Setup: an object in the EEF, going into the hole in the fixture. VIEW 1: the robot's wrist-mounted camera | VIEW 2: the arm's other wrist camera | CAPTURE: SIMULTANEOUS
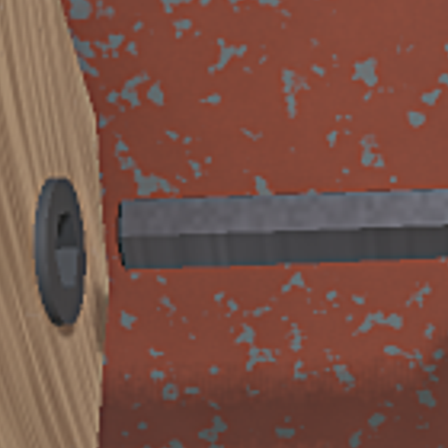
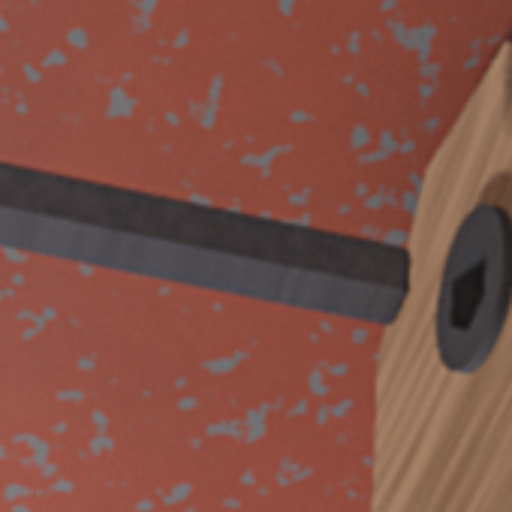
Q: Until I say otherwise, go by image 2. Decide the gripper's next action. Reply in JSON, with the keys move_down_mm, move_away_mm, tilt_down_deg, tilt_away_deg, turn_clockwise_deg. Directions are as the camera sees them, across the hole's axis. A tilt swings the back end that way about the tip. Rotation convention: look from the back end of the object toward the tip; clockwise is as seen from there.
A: {"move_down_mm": -1.0, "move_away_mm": -1.1, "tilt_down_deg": 0, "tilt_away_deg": 0, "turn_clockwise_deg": 0}
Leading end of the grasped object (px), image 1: (123, 234)
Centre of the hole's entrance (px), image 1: (67, 251)
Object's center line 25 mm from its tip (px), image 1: (385, 225)
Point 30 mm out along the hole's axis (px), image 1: (376, 239)
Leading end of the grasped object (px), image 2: (397, 285)
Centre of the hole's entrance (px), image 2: (468, 287)
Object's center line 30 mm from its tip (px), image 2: (46, 212)
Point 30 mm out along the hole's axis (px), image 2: (121, 218)
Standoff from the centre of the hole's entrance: 5.8 mm
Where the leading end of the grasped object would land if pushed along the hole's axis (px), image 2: (460, 298)
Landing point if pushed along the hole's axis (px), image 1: (65, 236)
